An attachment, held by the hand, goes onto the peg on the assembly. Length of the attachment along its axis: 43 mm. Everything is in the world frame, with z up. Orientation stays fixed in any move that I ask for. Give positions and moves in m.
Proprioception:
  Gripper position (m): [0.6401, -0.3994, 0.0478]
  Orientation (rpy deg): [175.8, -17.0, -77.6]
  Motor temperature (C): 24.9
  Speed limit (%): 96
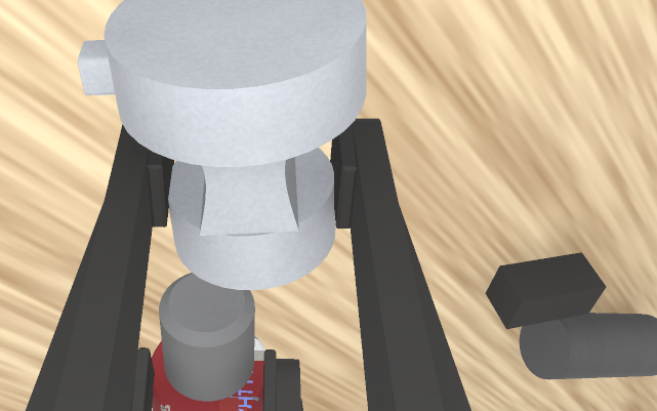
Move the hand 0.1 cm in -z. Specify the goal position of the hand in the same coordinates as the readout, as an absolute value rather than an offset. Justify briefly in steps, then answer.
Now at [0.6401, -0.3994, 0.0478]
Move by [0.0000, 0.0000, -0.0010]
x: 0.6401 + 0.0000 = 0.6401
y: -0.3994 + 0.0000 = -0.3994
z: 0.0478 - 0.0010 = 0.0468
Answer: [0.6401, -0.3994, 0.0468]
